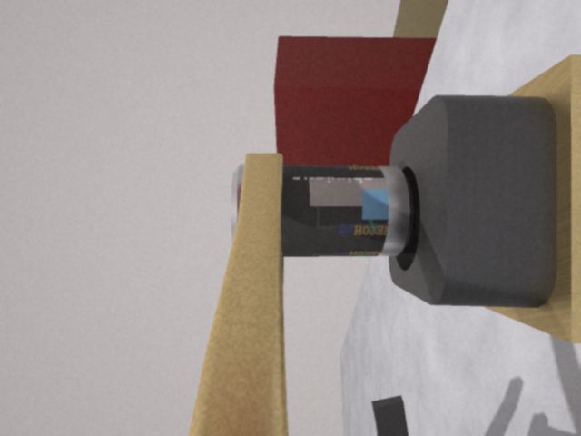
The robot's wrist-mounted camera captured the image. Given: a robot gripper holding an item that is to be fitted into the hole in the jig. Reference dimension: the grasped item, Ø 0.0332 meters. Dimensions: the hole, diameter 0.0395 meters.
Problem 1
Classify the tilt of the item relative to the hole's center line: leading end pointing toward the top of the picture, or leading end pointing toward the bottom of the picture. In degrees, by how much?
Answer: 1 degree up

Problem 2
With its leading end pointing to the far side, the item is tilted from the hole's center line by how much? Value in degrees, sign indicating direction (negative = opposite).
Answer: 5

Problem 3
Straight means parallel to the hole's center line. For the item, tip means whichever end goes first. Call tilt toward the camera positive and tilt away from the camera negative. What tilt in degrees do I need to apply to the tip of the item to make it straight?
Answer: +5°
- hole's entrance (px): [404, 218]
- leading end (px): [398, 211]
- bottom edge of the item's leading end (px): [398, 250]
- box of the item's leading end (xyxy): [386, 172, 413, 250]
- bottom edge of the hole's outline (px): [402, 270]
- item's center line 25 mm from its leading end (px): [332, 211]
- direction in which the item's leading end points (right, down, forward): [1.00, 0.00, 0.07]
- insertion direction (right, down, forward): [1.00, 0.02, -0.02]
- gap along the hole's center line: 3 mm
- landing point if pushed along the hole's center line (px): [406, 211]
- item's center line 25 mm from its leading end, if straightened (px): [331, 210]
